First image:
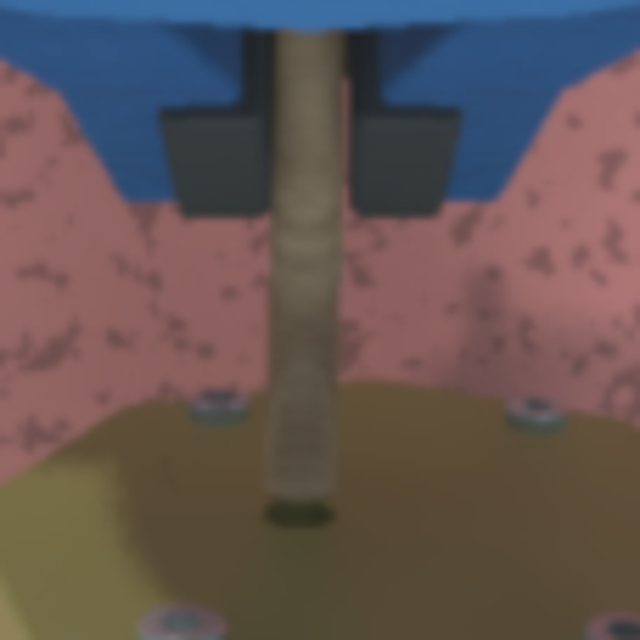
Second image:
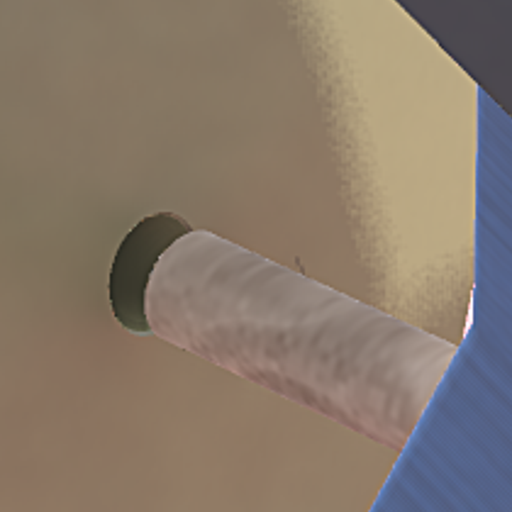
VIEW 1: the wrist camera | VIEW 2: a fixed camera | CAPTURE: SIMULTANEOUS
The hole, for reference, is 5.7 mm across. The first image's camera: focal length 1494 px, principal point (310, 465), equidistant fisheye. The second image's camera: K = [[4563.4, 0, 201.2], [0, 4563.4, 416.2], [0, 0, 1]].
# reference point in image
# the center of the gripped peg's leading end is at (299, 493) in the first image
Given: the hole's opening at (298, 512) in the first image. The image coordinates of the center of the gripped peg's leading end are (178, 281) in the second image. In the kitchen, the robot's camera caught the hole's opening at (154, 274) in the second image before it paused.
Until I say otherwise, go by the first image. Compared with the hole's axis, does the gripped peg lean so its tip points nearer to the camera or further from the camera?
nearer
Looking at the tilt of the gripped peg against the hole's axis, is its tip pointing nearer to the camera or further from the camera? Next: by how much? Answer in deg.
nearer, 7°
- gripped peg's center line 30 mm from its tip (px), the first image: (308, 102)
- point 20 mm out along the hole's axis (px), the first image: (305, 263)
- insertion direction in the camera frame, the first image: [-0.03, 0.92, 0.38]
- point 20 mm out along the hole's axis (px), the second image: (470, 376)
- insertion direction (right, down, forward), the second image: [-0.71, -0.25, 0.65]
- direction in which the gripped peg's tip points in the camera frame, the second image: [-0.72, -0.36, 0.59]
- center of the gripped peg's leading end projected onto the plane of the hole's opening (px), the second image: (153, 273)
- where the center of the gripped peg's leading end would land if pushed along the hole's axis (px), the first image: (299, 512)
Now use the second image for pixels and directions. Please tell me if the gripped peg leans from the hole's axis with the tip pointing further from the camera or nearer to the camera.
nearer
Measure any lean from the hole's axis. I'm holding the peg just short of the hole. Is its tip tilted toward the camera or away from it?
Toward the camera.
